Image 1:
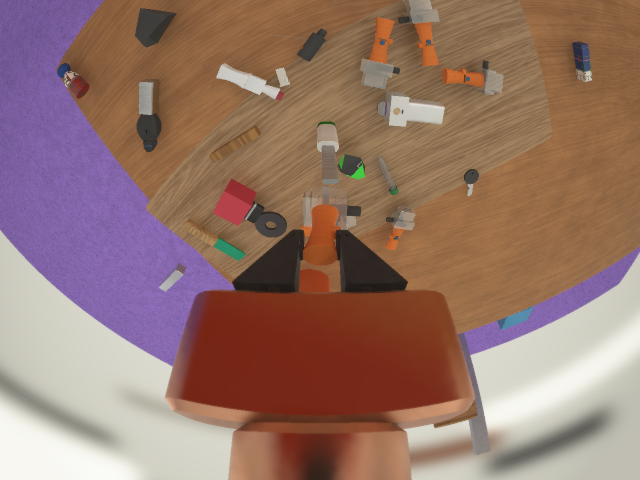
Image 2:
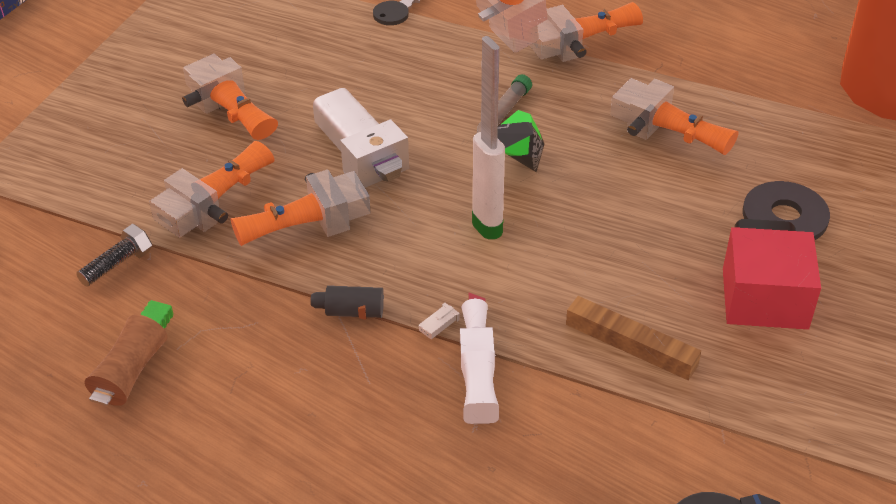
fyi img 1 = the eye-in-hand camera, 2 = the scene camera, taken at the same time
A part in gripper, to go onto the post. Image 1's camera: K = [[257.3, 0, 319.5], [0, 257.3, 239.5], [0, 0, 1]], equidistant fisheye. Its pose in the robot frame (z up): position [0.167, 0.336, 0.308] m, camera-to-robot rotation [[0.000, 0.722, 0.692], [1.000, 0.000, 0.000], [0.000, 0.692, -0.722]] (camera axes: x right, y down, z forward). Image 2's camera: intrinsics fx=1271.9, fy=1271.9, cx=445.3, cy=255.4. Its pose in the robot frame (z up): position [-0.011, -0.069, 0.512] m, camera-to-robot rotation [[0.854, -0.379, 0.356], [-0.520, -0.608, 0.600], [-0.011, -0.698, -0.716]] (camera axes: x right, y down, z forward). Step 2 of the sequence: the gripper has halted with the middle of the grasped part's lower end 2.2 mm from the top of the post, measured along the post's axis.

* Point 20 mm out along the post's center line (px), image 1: (331, 197)
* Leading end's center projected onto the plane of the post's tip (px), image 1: (326, 195)
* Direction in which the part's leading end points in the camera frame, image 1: [0.07, -0.55, 0.83]
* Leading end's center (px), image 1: (327, 196)

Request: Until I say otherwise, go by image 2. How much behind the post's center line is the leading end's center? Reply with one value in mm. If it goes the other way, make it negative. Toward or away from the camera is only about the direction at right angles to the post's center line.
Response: 4.7

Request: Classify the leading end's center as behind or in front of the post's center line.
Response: Behind
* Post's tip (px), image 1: (330, 181)
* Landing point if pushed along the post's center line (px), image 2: (514, 37)
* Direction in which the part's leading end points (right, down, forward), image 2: [0.13, 0.57, 0.81]
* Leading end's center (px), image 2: (514, 33)

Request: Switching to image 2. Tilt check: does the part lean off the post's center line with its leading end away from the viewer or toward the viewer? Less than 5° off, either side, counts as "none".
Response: Away

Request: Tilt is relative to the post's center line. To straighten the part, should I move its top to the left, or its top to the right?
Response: Top to the right

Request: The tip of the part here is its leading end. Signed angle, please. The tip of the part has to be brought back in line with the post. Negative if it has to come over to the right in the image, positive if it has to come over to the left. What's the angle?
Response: 6°
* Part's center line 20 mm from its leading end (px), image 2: (510, 2)
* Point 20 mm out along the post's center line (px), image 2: (491, 7)

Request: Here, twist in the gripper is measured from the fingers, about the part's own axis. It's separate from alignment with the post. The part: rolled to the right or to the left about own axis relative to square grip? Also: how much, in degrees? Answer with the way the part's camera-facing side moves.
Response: 0°
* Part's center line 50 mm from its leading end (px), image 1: (322, 232)
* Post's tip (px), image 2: (490, 42)

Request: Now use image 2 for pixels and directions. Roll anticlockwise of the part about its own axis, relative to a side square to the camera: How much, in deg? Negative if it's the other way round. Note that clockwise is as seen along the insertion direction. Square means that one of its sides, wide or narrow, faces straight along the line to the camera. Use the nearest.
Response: 29

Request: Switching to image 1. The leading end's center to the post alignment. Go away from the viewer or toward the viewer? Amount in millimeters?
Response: Toward, 11.6 mm

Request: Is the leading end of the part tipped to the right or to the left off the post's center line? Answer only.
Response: Right
